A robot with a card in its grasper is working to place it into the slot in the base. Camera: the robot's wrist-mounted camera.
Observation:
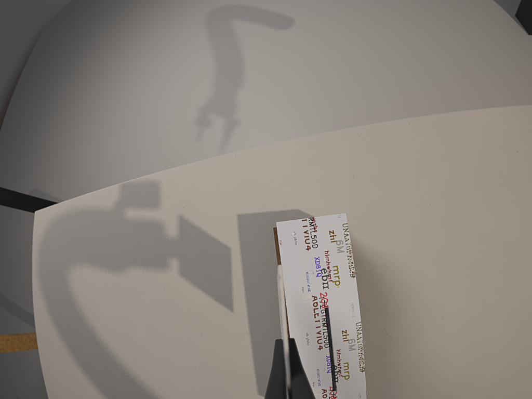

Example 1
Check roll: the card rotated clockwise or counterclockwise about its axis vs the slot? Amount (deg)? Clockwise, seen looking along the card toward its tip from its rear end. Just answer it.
2° clockwise

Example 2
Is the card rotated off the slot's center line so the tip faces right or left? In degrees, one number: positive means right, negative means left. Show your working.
Tip at (281, 322)
50 mm back along its center line: (284, 342)
If it were straight, that would be at (280, 347)
The difference has a component of 3.1 px right
At about 2.74 px/mm, that's 3.1 / 2.74 = 1.1 mm
Its rear end leans asin(1.1 / 50) = 1° that way, so its tip points left
Answer: -1

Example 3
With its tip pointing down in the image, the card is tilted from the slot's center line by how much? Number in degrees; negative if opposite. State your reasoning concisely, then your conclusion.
Tip at (281, 322)
50 mm back along its center line: (284, 342)
If it were straight, that would be at (280, 347)
The difference has a component of 5.4 px up in the image
At about 2.52 px/mm, that's 5.4 / 2.52 = 2.1 mm
Its rear end leans asin(2.1 / 50) = 2° that way, so its tip points down in the image
Answer: 2

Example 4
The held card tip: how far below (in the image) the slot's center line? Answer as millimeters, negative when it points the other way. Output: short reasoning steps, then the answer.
Tip at (281, 322), slot at (331, 351)
Gap along the axis ≈ 9.4 mm
Pushed straight in, it lands at (281, 319)
Its miss has a component of 34.0 px up in the image
Scale that way ≈ 1.6 px/mm
Offset = 34.0 / 1.6 = 21.2 mm
Answer: -21.2

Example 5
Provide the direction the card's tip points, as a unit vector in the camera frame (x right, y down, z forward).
[0.03, 0.30, 0.95]

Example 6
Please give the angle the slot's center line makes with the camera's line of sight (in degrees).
20

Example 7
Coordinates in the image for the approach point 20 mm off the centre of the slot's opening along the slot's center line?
(337, 362)

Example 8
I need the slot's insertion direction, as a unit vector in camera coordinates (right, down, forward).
[0.06, 0.26, 0.96]
